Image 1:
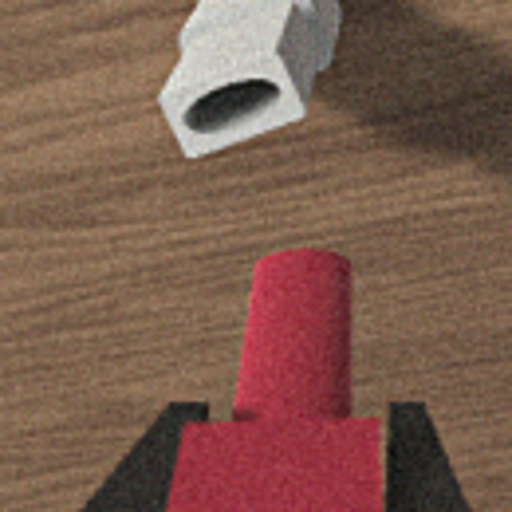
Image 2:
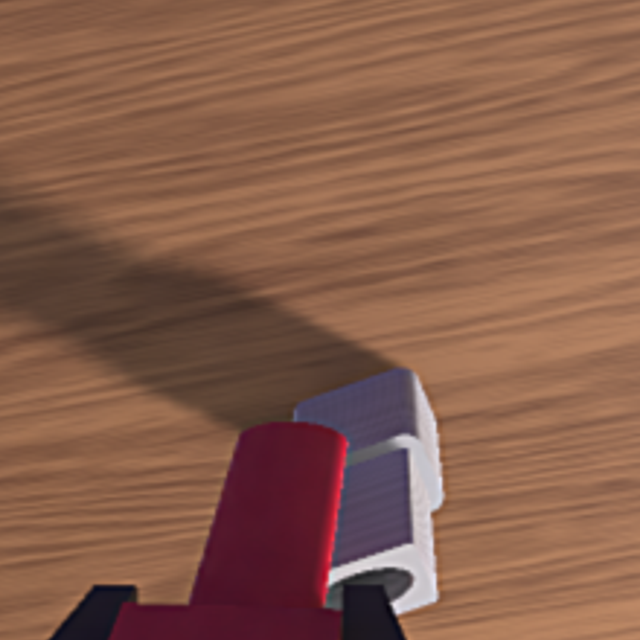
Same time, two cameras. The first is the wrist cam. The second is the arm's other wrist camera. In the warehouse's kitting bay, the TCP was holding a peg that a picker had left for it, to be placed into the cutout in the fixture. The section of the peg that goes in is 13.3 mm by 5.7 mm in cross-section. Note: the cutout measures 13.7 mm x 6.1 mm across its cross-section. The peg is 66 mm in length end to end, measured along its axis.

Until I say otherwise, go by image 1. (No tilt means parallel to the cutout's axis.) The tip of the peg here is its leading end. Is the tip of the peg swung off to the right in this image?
No.
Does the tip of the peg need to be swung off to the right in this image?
Yes.
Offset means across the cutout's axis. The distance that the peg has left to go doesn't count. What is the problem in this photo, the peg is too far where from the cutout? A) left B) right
B
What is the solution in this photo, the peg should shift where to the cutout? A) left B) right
A
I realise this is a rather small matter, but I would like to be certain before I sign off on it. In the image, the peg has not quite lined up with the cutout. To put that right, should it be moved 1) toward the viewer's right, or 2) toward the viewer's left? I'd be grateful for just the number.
2
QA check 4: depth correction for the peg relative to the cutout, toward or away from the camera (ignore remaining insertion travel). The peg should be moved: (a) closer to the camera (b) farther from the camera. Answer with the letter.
a
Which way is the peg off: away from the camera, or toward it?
away
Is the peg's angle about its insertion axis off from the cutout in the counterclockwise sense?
No.
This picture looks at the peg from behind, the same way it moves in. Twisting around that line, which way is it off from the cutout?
Clockwise.
